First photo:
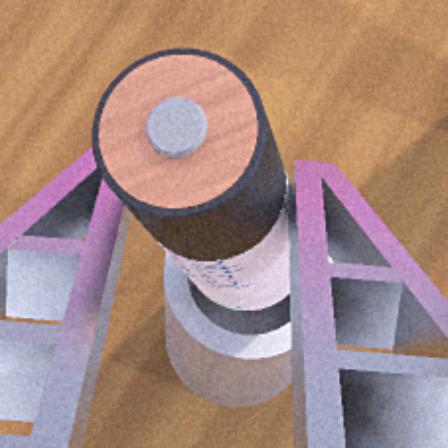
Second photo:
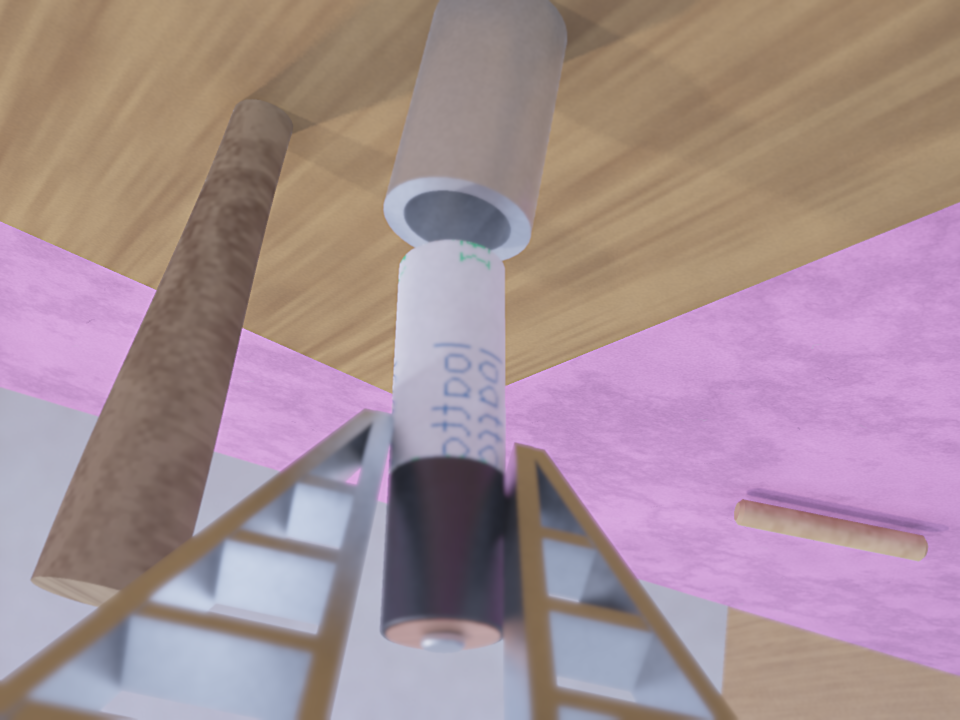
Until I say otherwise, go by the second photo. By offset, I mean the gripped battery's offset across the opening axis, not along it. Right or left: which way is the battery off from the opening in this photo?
It's off to the right.

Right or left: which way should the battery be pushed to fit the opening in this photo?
It should be pushed to the left.

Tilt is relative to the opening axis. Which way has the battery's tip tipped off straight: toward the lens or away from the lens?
Away from the lens, by 5°.

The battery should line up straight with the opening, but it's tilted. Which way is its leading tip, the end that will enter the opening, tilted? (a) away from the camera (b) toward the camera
a

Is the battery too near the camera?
No

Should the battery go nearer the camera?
Yes

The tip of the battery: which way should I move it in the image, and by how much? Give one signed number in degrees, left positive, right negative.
-9°
